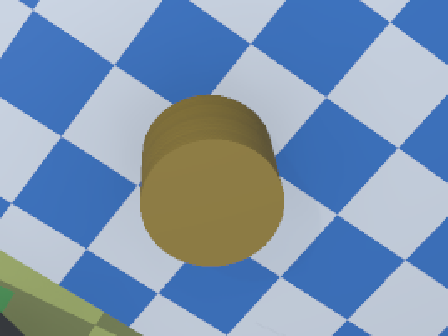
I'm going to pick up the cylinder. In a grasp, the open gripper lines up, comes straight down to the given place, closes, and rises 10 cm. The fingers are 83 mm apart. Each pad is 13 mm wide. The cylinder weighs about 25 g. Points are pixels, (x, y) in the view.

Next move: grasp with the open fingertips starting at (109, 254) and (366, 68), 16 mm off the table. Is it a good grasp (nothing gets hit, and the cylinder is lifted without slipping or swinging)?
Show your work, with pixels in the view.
Way in: clear.
The fingers overlap it by 13 mm from their tips.
Width at the pads: 35 mm
Once gripped, the pads press on it head-on.
Weight: about 25 g
Center of mass: (209, 178), 0 mm horizontally from the middle of where it's gripped
The pads can hold that.
Answer: Yes
